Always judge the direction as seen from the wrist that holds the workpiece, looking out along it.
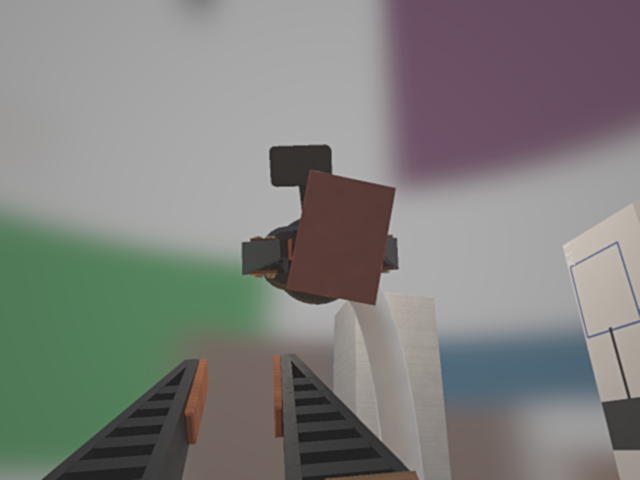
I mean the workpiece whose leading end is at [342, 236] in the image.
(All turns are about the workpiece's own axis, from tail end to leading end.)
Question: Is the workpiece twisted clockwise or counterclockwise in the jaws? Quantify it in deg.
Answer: Counterclockwise, 13°
